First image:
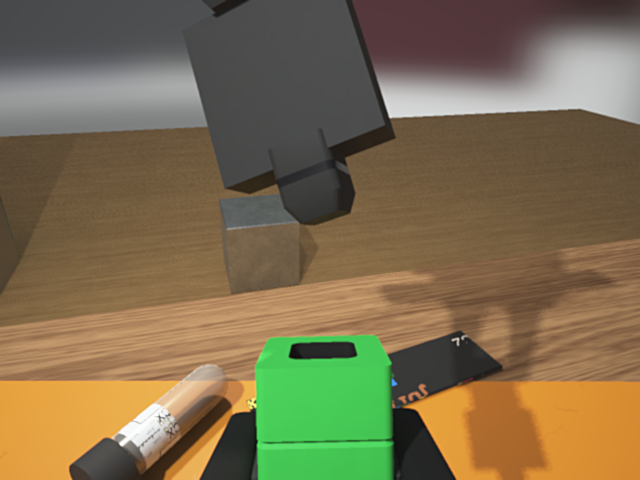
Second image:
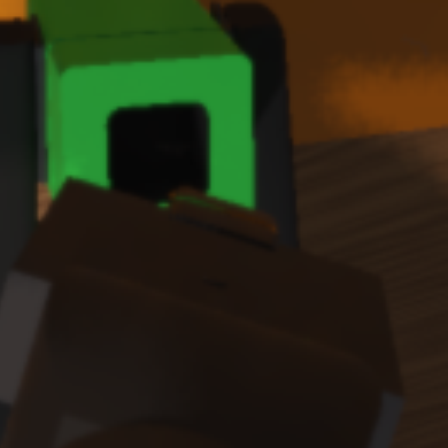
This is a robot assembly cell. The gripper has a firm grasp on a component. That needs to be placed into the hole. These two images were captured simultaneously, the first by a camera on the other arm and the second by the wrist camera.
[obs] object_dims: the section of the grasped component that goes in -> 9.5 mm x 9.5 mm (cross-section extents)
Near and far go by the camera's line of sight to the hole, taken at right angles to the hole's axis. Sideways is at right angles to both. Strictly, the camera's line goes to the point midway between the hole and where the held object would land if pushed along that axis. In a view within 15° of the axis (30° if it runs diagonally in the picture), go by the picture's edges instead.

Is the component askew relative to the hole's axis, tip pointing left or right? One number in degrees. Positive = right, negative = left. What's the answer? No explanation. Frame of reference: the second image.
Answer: 10
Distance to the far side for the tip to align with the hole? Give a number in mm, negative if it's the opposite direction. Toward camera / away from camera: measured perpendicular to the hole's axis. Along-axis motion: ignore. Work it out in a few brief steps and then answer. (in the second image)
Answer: The second image: tip at [213, 244], hole at [158, 153]
The first image: tip at [326, 218], hole at [322, 349]
Let g be the gap along the axis, d the offset away from the second image's camera, and s the offset to the right in the second image
s ≈ 0.3 mm
In the second image it looks 9.0 mm out along the axis: 0.37 g + 0.93 d = 9.0
In the first image it looks 19.4 mm out along the axis: 0.97 g - 0.22 d + 0.11 s = 19.4
Solving: g = 20.3 mm, d = 1.6 mm
Final answer: -1.6
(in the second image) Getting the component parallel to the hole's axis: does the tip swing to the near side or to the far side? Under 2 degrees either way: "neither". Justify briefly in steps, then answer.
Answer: Tip at [213, 244]
30 mm back along its center line: [192, 363]
If it were straight, that would be at [306, 413]
The difference has a component of 90.9 px to the near side
At about 13.3 px/mm, that's 90.9 / 13.3 = 6.8 mm
Its tail end leans asin(6.8 / 30) = 13° that way, so its tip points to the far side
Final answer: near side
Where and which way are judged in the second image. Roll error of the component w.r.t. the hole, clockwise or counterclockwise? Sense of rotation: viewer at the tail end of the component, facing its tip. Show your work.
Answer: Across its tip, its midline runs from [176, 232] to [249, 256]
Matched to the hole, that would run from [174, 245] to [251, 244]
So it's rolled about 19° clockwise
Final answer: clockwise
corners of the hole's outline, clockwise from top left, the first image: [291, 342], [353, 341], [358, 358], [287, 359]
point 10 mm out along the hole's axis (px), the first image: [321, 285]
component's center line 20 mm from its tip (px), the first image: [290, 97]
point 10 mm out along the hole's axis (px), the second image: [178, 189]
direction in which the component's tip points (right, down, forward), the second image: [0.08, -0.06, 1.00]
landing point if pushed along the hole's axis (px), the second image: [169, 165]
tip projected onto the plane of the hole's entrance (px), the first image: [329, 351]
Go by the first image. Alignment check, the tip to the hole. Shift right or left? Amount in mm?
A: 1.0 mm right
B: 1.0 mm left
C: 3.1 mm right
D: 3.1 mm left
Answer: B
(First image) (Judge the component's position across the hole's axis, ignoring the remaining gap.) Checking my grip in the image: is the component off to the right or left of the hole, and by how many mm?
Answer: Right, 1.0 mm
